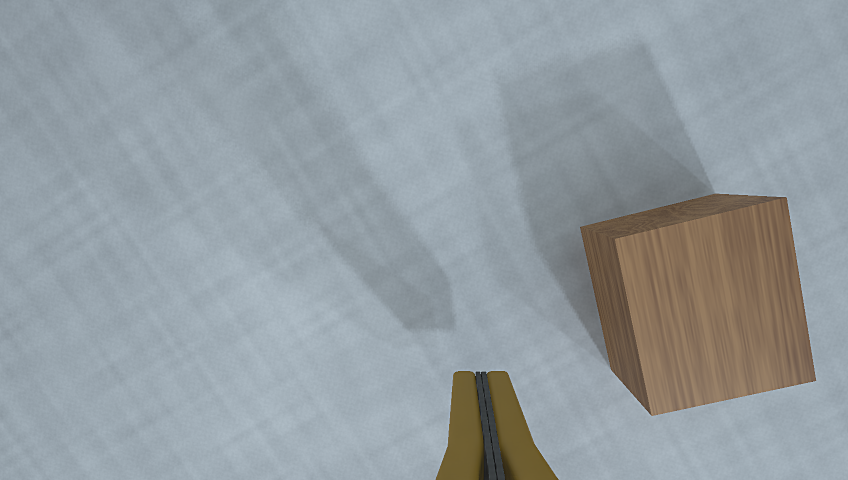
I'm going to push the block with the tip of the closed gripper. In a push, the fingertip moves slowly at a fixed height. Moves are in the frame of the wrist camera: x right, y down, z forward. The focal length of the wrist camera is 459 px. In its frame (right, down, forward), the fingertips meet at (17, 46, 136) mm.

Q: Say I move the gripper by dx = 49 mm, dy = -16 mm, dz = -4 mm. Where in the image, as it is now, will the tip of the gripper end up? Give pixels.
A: (652, 343)

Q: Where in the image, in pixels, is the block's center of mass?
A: (686, 296)

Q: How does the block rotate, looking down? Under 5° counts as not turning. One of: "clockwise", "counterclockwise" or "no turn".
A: counterclockwise
